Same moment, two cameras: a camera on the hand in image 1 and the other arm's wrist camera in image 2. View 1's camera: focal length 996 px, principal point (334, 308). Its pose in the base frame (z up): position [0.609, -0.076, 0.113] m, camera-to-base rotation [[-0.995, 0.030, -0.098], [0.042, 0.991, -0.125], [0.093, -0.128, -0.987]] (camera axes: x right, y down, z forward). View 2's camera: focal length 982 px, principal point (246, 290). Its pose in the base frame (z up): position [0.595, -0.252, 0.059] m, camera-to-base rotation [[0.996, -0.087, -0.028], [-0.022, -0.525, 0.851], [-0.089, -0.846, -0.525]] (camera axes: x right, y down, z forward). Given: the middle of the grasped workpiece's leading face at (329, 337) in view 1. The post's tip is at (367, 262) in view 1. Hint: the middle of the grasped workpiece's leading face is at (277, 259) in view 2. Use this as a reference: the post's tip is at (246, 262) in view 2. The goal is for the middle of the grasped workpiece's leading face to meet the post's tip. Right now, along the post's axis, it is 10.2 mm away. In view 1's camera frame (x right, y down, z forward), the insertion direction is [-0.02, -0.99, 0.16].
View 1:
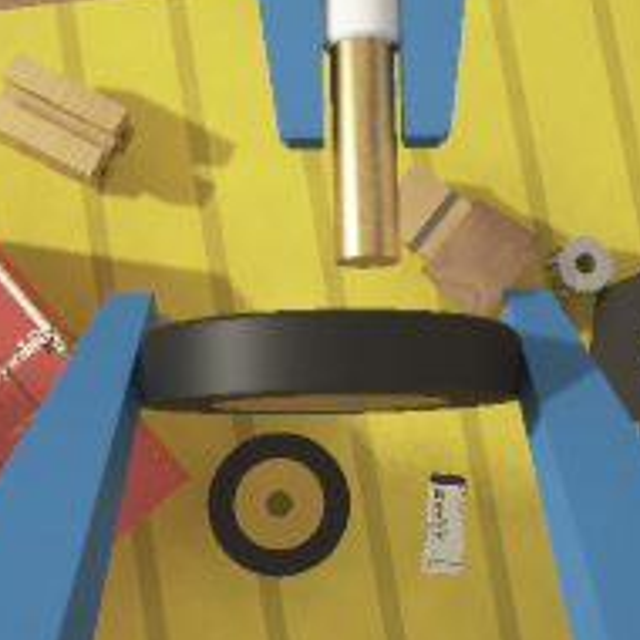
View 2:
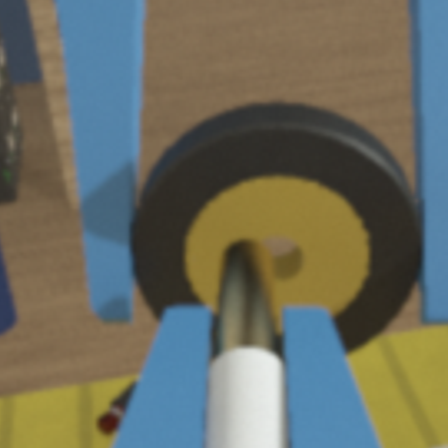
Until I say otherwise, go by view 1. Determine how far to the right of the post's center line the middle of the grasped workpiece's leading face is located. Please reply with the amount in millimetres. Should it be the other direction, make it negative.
-6
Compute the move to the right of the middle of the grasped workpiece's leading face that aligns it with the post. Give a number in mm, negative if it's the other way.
6
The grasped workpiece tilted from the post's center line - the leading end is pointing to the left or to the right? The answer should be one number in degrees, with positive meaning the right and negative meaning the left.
0.0
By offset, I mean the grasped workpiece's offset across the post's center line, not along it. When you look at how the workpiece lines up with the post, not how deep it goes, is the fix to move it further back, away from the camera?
No
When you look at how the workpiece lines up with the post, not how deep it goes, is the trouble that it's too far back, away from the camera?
Yes
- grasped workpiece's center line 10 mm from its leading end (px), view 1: (330, 404)
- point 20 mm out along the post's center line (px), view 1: (371, 399)
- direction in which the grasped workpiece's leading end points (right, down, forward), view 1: [-0.02, -0.99, 0.16]
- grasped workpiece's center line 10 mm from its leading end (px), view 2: (275, 233)
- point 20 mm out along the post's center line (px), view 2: (246, 207)
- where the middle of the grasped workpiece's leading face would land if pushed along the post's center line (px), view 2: (278, 289)
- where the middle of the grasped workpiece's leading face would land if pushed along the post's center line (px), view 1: (328, 270)
